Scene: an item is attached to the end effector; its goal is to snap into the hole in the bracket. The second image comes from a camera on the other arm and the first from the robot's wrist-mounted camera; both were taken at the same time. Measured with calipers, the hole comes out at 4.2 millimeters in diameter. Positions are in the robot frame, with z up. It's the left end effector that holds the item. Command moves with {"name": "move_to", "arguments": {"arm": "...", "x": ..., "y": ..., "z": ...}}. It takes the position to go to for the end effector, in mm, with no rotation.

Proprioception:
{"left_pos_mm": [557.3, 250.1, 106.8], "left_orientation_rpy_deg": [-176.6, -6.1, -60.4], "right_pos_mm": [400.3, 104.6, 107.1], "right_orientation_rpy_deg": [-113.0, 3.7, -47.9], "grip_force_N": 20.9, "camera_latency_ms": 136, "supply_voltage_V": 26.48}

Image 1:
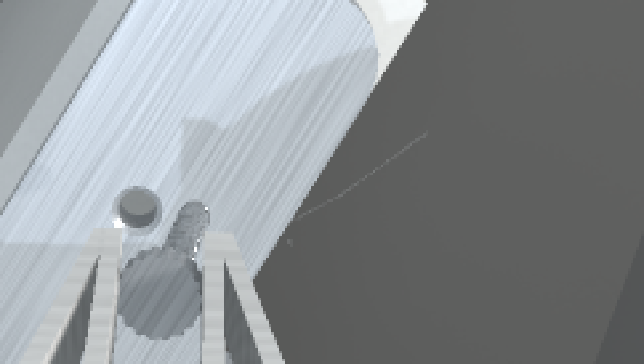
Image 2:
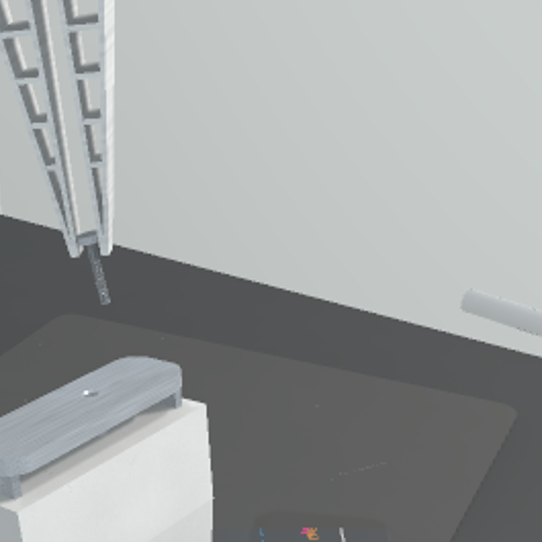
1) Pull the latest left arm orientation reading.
[-176.6, -6.1, -60.4]
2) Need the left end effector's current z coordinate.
106.8
